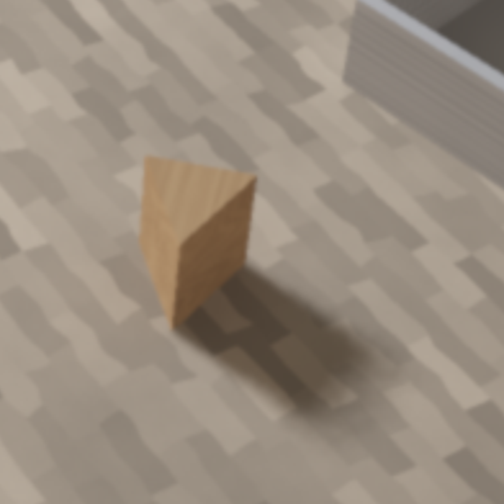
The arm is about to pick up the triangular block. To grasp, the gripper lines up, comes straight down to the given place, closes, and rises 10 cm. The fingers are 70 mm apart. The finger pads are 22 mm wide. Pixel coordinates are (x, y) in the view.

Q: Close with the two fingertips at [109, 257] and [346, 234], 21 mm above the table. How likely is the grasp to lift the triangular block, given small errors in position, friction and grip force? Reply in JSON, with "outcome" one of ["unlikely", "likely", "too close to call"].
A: {"outcome": "too close to call"}
